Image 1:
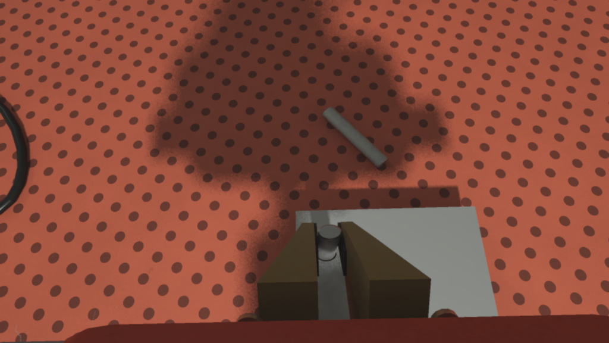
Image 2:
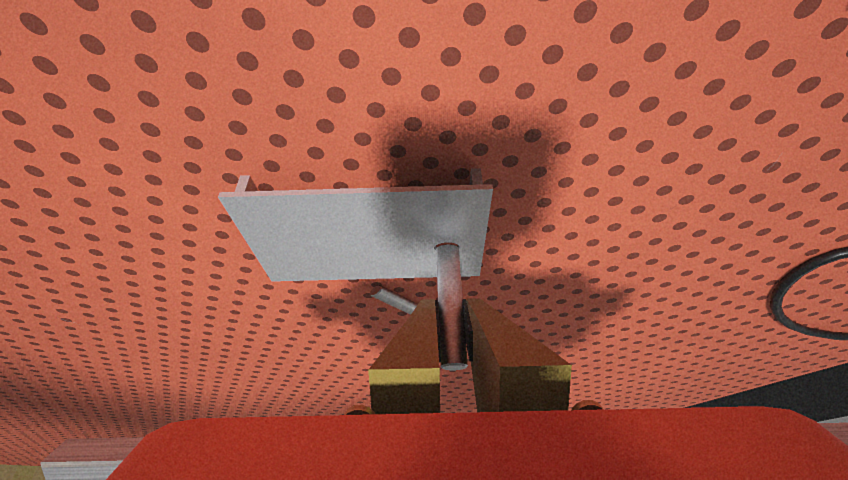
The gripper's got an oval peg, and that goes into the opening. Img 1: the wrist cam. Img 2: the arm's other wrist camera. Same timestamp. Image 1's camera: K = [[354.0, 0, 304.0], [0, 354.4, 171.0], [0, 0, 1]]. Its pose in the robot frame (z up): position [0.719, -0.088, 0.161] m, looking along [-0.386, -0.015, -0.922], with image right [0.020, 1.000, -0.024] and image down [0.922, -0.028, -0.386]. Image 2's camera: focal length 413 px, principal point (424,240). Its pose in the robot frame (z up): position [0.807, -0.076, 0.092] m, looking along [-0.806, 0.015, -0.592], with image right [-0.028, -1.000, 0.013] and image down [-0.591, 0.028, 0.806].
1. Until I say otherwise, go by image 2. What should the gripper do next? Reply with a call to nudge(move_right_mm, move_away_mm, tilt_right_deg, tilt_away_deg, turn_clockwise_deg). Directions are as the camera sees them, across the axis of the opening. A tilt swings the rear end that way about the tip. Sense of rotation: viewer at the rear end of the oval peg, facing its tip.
nudge(-0.2, 0.1, 0, 0, 0)
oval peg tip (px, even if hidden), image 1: (325,254)
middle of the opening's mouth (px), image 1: (326,253)
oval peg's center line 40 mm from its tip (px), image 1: (329,232)
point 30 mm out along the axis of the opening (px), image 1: (328,238)
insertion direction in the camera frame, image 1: [0.02, 0.39, 0.92]
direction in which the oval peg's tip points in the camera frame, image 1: [0.02, 0.39, 0.92]
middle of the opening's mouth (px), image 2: (446,247)
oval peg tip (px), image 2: (447,247)
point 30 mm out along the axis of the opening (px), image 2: (451,331)
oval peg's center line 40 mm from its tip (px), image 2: (454,365)
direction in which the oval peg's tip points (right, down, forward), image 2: [-0.01, -0.81, 0.59]
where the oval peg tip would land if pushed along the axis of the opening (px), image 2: (447,247)
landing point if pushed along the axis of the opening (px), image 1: (325,254)
